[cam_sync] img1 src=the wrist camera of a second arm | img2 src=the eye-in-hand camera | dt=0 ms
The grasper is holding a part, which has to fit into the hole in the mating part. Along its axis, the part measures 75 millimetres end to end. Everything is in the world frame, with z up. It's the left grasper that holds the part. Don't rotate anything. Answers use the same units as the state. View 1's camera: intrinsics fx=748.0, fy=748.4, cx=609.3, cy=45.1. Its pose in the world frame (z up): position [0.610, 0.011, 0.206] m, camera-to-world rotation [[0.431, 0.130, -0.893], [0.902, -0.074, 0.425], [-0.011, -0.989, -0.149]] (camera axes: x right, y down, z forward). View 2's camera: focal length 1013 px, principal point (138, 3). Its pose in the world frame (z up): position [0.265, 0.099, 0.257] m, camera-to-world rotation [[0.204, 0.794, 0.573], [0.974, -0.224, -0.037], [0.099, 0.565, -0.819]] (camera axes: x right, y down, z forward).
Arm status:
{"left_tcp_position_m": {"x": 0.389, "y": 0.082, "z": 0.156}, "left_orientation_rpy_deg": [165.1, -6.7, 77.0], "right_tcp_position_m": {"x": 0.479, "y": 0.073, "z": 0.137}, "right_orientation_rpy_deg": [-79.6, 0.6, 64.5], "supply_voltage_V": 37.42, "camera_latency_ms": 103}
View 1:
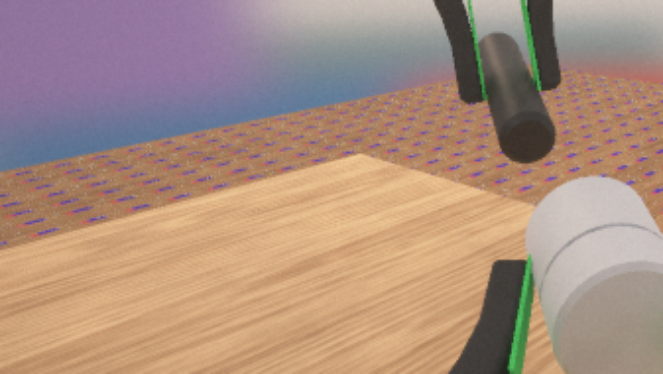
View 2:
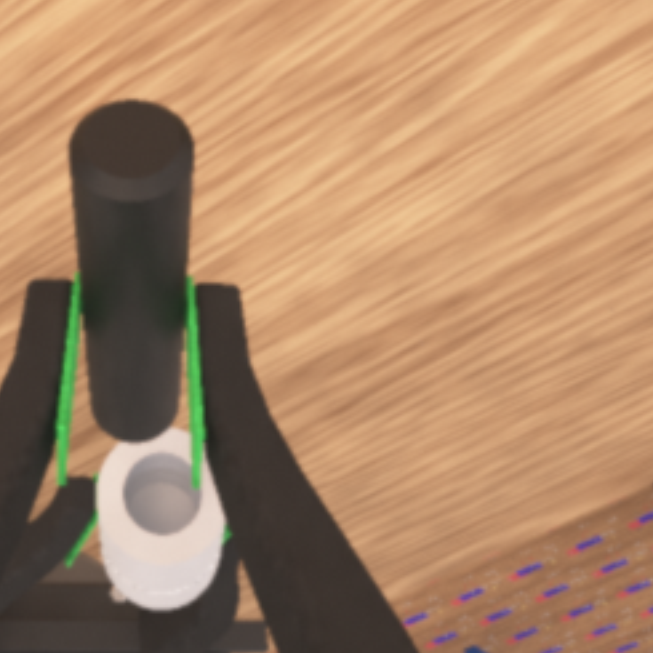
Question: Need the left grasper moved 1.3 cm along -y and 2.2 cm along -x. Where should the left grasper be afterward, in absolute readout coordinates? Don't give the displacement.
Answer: {"x": 0.367, "y": 0.069, "z": 0.156}
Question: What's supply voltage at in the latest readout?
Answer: 37.42 V
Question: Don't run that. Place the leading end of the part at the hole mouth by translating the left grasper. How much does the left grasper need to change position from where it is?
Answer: {"x": 0.046, "y": -0.003, "z": -0.009}
